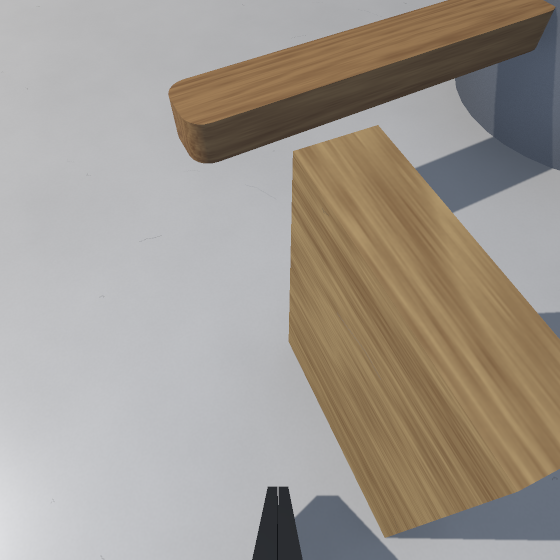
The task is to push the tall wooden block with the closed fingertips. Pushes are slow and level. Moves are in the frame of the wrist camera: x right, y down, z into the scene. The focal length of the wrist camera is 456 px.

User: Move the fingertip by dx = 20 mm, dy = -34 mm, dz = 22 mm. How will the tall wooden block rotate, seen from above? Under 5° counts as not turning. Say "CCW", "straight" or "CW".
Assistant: CW

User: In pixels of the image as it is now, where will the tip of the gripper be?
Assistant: (341, 357)

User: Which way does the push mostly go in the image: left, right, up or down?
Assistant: up

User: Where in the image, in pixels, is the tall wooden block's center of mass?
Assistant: (381, 365)

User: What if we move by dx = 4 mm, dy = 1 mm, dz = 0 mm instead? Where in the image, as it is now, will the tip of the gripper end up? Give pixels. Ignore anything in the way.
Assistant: (292, 505)

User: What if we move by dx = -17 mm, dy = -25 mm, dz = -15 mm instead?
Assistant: (201, 426)
